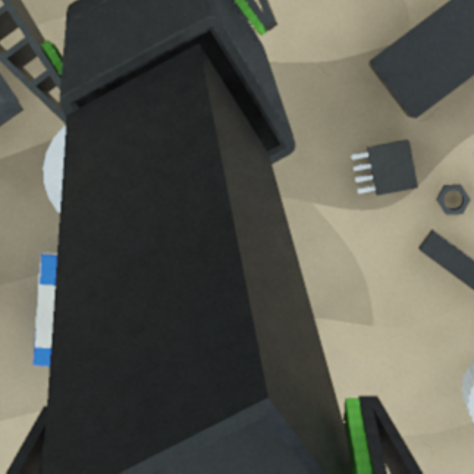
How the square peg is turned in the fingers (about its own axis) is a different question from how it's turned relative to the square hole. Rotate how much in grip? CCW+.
-29°
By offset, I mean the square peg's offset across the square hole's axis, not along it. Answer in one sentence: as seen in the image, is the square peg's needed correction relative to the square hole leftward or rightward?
Its needed correction is rightward.
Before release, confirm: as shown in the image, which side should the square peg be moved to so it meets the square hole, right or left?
Right
